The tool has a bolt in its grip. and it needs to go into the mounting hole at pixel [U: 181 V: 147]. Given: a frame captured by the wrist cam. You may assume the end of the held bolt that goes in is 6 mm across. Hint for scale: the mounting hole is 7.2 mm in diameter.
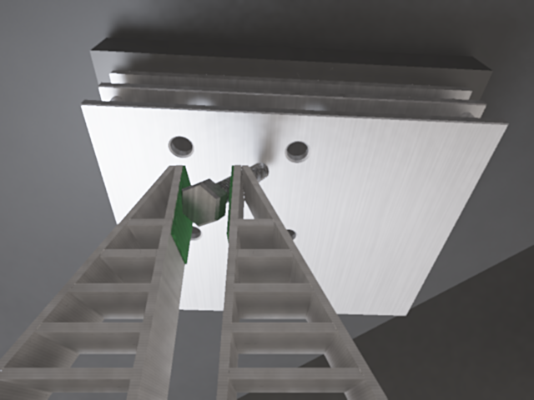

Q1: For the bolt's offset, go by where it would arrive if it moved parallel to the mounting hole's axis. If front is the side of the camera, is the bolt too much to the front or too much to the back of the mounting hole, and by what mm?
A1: Too much to the back, 1 mm.
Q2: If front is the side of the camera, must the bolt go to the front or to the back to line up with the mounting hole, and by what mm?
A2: To the front, 1 mm.
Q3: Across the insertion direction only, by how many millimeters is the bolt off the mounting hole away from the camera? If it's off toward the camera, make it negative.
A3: +1 mm
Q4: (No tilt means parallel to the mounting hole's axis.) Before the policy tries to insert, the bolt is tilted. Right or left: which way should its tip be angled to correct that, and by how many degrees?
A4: Left, 24 degrees
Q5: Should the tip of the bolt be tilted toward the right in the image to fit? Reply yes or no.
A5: no
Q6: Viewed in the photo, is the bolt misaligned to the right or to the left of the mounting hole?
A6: Right
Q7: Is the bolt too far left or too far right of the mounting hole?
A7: right
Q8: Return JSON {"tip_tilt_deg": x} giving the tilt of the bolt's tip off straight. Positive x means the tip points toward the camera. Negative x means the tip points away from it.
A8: {"tip_tilt_deg": -19}
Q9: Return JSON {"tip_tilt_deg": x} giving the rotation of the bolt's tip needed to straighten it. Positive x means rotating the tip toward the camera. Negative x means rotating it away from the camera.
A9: {"tip_tilt_deg": 19}
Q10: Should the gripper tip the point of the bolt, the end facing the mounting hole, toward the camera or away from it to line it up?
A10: Toward the camera
